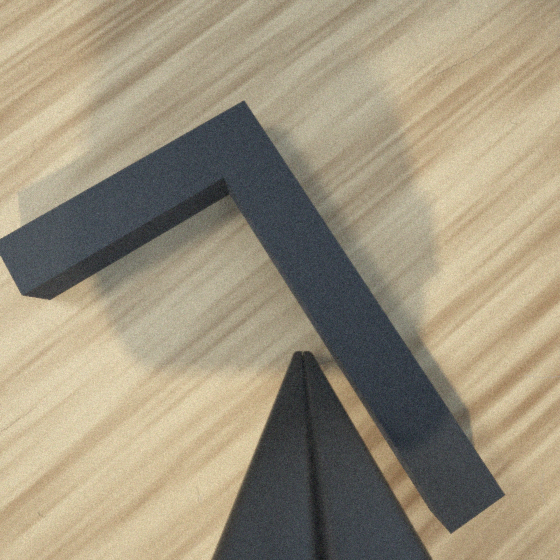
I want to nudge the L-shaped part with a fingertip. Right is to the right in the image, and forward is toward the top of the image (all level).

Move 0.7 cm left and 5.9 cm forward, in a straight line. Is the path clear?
No.
